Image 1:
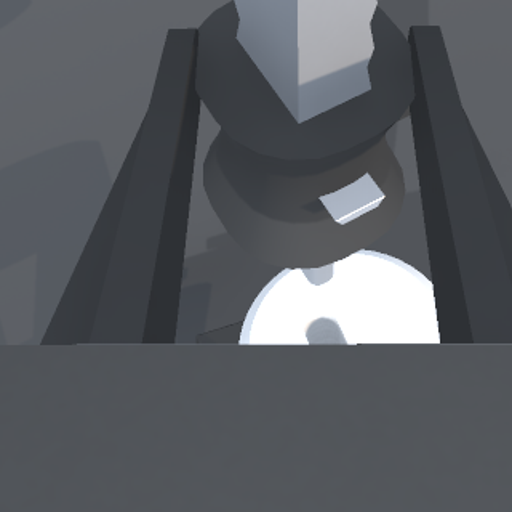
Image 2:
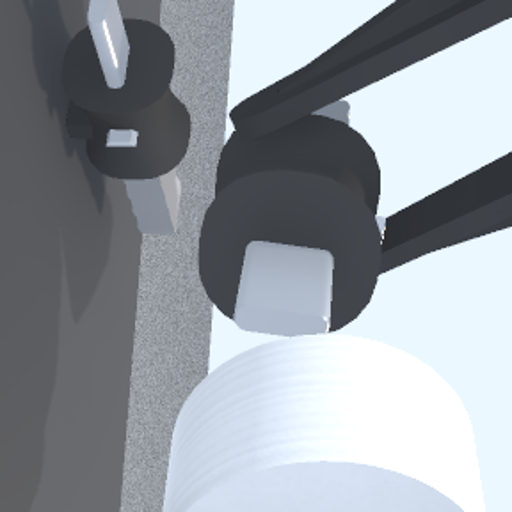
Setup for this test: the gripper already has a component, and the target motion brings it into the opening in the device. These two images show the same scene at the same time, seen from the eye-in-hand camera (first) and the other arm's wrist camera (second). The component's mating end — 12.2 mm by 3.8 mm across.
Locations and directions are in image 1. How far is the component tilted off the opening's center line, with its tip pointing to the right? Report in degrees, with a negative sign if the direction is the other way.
-5
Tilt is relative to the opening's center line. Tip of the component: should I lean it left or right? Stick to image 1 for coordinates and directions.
Right.
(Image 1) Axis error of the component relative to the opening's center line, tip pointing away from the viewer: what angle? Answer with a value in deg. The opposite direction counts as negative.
1
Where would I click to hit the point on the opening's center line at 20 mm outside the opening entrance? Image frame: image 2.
(328, 330)
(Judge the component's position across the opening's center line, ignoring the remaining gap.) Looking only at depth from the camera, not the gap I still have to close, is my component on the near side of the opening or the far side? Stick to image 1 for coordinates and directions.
It's on the far side.
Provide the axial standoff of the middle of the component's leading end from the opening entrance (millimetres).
21.7 mm
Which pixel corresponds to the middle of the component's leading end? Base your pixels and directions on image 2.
(281, 323)
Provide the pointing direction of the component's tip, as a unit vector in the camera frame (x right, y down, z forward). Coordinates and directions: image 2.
[-0.04, 0.62, -0.78]
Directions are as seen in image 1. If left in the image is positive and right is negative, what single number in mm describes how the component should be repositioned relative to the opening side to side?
-1.4 mm
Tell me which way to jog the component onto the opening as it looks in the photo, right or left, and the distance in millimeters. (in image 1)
Right, 1.4 millimeters
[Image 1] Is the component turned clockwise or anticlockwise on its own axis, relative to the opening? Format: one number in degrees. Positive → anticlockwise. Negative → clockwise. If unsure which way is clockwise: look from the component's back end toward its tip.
8
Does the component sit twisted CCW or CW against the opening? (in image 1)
It sits twisted 8° CCW.
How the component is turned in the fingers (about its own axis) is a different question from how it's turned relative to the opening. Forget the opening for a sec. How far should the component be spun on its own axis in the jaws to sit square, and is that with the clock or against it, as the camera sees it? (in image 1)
30 degrees with the clock
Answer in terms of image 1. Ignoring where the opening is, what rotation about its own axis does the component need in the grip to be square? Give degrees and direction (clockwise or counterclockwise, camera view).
30° clockwise
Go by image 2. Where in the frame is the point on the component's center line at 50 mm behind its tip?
(299, 171)
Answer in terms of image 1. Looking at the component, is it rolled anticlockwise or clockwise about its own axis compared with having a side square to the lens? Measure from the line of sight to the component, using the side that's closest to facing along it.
anticlockwise
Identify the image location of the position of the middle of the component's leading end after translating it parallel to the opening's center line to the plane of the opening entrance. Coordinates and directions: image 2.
(278, 430)
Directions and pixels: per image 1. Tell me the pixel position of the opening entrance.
(332, 353)
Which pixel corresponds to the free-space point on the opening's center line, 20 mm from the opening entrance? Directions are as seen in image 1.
(321, 291)
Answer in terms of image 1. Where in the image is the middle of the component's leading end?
(303, 251)
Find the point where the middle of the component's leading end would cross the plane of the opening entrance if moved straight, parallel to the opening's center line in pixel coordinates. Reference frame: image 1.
(317, 321)
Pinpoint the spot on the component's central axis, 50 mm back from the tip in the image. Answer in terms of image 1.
(301, 14)
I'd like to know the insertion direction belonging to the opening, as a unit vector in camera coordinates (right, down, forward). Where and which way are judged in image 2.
[0.00, 0.69, -0.72]
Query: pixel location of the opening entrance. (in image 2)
(330, 430)
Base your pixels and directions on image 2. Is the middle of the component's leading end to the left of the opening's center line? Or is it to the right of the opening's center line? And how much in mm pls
left, 5.9 mm
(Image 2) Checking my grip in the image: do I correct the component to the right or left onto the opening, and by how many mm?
Right, 5.9 mm
